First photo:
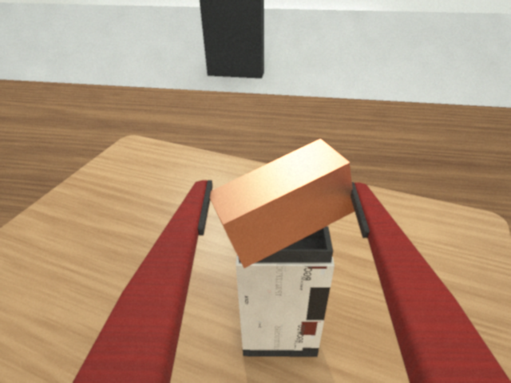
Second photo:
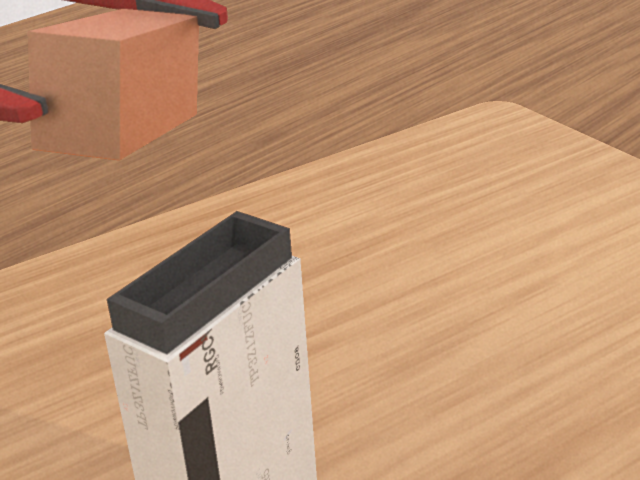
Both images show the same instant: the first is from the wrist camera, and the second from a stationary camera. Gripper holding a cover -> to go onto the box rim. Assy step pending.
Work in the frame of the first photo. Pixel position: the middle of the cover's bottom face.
(289, 224)

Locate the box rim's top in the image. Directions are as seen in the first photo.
(284, 238)

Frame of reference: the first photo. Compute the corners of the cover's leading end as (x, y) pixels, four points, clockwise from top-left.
(227, 236), (328, 185), (355, 211), (244, 269)

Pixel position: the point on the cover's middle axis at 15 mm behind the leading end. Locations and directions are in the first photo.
(282, 200)

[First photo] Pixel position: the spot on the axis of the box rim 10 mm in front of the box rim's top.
(285, 225)

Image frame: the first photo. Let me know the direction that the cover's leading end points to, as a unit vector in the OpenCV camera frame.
[0.26, 0.73, 0.63]

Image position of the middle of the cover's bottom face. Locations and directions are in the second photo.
(121, 131)

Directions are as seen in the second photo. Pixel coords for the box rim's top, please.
(202, 261)

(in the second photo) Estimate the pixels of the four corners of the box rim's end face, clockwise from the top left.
(106, 299), (236, 210), (289, 228), (161, 322)

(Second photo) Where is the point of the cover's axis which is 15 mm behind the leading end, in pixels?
(121, 73)

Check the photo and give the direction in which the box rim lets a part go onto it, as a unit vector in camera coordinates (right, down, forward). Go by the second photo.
[0.05, 0.85, 0.53]

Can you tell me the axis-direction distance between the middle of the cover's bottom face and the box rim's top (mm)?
33.3

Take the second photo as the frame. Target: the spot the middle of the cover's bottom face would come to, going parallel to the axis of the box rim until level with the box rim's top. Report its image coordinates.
(140, 238)

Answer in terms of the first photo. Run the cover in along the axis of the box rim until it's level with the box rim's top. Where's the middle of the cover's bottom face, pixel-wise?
(286, 270)

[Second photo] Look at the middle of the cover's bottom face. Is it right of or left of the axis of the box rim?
Left

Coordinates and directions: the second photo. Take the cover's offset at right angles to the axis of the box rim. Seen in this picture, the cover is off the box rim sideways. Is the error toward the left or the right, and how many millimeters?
Toward the left, 15.6 mm

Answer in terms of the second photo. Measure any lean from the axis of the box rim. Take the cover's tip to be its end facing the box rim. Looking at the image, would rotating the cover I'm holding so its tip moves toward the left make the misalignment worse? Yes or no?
Yes

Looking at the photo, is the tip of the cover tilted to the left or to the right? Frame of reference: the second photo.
To the left.

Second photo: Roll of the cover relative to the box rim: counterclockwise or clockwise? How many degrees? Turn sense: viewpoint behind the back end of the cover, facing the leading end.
24 deg counterclockwise

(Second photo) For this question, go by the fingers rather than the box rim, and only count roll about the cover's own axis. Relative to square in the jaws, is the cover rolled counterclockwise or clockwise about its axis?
Counterclockwise

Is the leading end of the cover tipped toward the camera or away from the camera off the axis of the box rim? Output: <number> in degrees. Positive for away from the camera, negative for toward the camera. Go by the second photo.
-11

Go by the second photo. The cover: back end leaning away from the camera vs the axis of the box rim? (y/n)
Yes

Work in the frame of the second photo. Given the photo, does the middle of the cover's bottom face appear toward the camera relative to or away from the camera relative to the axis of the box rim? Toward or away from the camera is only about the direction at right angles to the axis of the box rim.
Away

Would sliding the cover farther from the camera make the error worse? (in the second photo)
Yes

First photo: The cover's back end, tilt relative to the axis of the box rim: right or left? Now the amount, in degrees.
14 deg left
